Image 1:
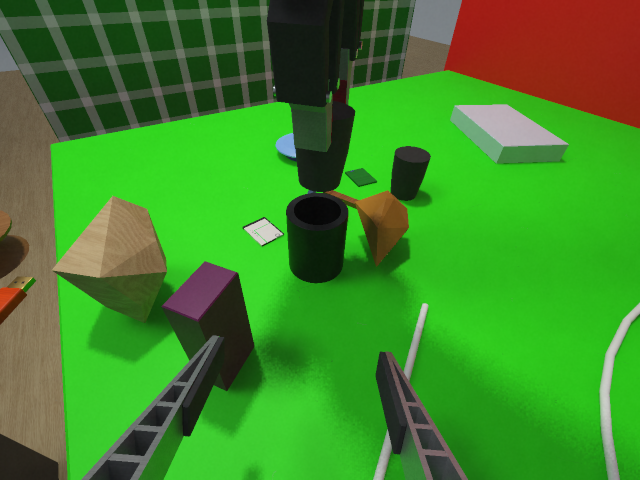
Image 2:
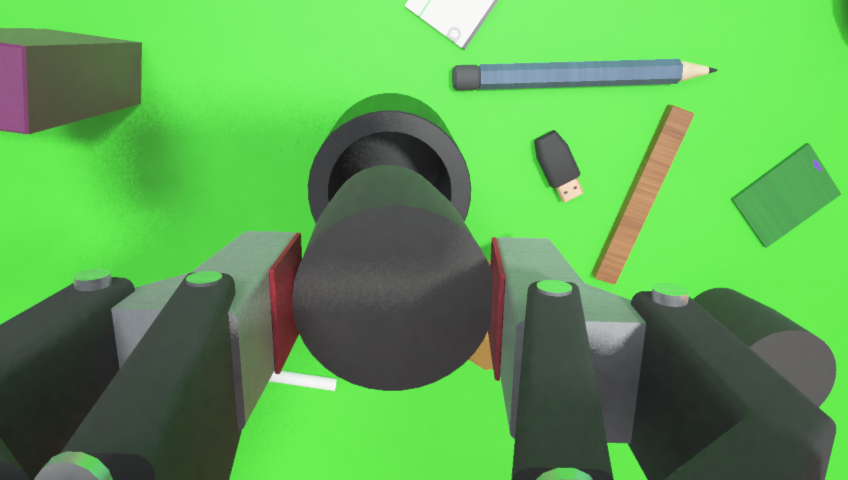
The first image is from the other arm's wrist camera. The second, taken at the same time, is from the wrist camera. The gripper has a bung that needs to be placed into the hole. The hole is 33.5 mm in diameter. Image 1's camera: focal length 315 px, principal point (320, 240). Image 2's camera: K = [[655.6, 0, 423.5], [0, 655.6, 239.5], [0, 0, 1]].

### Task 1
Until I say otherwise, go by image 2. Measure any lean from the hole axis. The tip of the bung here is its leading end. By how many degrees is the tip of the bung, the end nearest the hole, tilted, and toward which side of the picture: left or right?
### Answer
2° to the left
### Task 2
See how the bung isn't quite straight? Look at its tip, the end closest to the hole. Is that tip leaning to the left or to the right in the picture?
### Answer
Left
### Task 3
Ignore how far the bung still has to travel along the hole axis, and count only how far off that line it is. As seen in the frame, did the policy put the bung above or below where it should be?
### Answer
Below
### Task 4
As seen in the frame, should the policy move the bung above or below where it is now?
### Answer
Above
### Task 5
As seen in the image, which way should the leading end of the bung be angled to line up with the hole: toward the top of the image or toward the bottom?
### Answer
bottom
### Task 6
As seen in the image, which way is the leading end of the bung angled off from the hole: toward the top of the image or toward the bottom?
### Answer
top
